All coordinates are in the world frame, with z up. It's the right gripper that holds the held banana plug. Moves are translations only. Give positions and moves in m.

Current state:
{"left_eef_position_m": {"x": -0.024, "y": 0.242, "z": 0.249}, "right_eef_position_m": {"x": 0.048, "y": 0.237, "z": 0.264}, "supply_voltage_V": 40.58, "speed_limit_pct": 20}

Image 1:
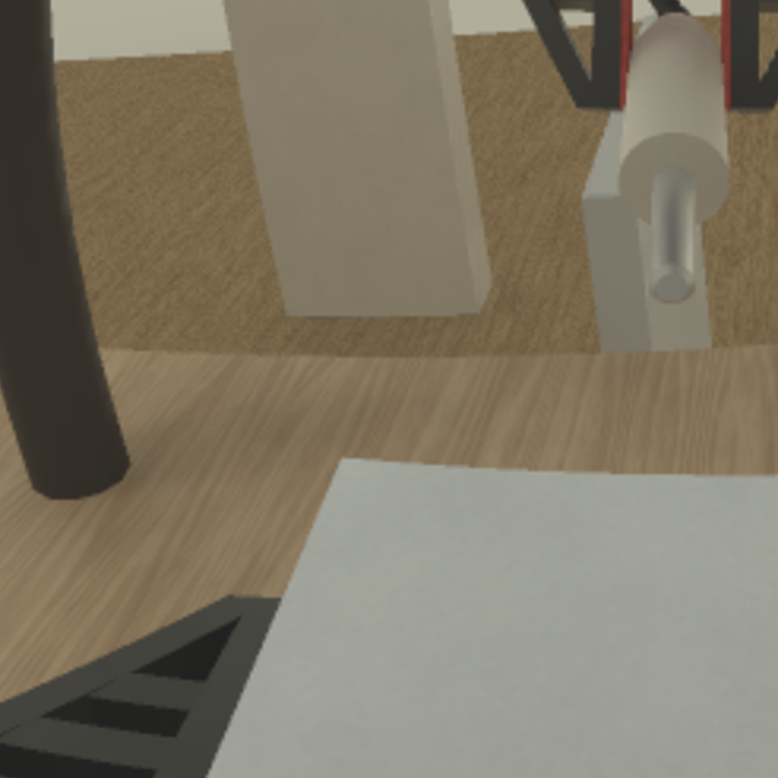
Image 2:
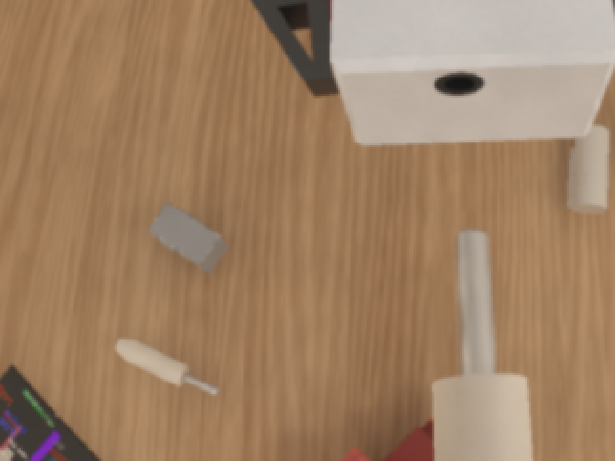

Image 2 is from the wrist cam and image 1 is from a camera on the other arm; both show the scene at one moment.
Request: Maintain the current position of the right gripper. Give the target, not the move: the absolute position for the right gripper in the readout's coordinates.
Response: {"x": 0.048, "y": 0.237, "z": 0.264}
